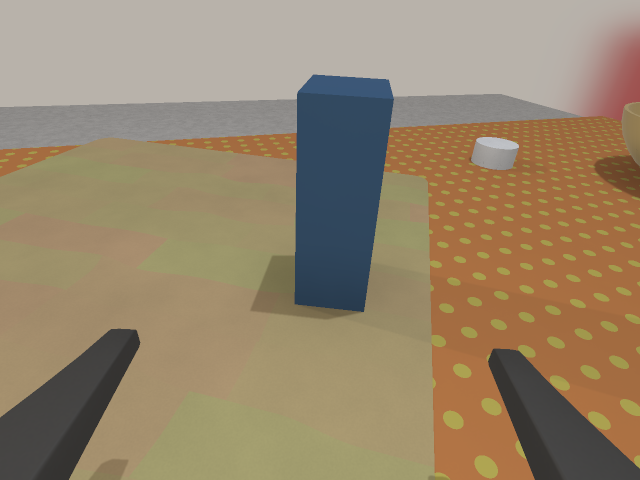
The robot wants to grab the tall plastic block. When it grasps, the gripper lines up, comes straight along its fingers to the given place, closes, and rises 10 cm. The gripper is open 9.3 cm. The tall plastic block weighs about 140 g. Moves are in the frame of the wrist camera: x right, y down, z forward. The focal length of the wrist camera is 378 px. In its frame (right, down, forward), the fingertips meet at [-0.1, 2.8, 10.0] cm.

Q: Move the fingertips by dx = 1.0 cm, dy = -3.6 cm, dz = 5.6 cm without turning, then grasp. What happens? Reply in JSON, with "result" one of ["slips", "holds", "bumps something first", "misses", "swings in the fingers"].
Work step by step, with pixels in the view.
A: Open fingertips: [227, 214] and [452, 226]
Their height above the table: 5.2 cm
Way in: clear.
Between the pads: nothing. They close 0.3 cm short of it.
Answer: {"result": "misses"}

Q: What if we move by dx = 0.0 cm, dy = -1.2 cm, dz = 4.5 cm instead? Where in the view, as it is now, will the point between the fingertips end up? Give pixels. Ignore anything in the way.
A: [316, 281]

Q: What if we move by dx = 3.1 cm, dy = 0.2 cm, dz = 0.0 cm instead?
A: [433, 354]

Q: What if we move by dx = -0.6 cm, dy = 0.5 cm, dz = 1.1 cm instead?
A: [294, 352]

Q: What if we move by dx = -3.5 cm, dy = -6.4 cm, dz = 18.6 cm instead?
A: [271, 191]

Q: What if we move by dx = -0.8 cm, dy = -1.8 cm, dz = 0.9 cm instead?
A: [286, 273]

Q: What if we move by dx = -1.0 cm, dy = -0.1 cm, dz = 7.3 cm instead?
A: [295, 299]

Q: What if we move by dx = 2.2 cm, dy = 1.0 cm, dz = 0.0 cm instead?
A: [398, 382]
